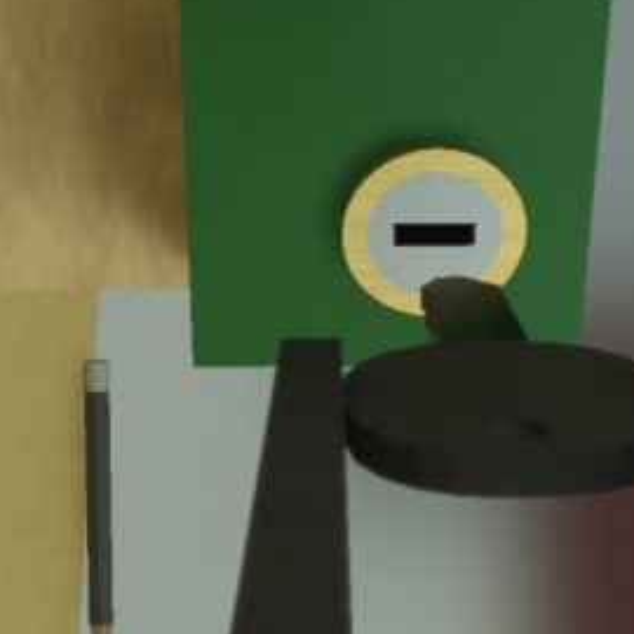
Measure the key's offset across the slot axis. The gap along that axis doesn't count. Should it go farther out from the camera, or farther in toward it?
Farther out from the camera, 4 mm.
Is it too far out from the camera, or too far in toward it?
Too far in toward the camera, 4 mm.
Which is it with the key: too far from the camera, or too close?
Too close to the camera, 4 mm.
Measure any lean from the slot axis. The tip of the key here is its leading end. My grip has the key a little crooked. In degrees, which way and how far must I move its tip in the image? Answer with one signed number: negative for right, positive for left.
-4°
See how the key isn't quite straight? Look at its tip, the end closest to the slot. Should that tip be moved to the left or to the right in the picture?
Right
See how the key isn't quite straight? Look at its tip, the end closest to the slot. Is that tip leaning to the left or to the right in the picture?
Left
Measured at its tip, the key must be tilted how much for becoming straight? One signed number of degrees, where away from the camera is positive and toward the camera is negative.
-10°
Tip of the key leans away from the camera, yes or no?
Yes
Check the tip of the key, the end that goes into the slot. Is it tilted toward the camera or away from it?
Away from it
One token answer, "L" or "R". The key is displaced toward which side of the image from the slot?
R
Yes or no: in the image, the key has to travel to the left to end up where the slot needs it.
Yes
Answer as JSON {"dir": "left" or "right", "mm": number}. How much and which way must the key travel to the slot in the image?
{"dir": "left", "mm": 1}
